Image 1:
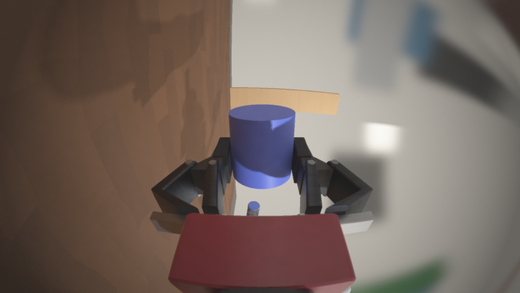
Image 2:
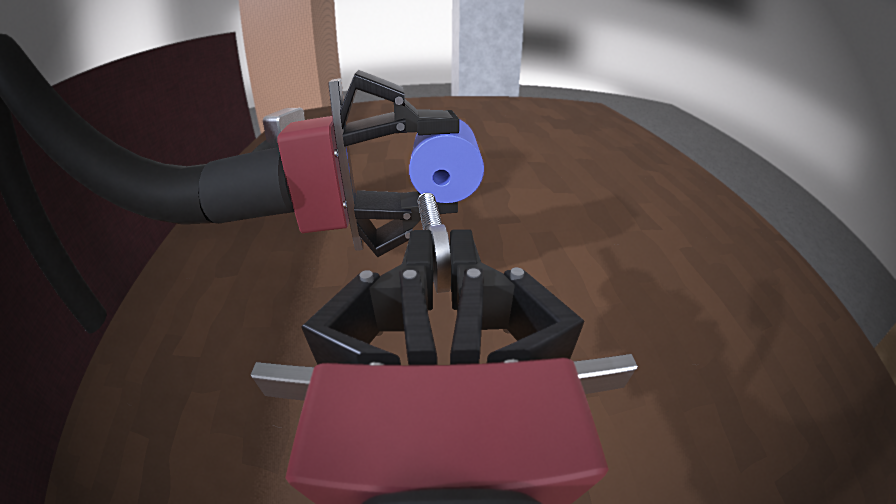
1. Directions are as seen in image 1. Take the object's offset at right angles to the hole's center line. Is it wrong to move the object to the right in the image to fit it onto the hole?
No
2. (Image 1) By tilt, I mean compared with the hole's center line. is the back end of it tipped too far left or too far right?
left
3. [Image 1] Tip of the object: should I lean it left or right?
Left.
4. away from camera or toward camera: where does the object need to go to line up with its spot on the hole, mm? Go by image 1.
away from camera, 8 mm
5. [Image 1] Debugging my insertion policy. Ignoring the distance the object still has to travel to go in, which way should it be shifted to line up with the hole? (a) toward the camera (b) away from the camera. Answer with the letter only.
b
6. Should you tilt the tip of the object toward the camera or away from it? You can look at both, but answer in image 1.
away
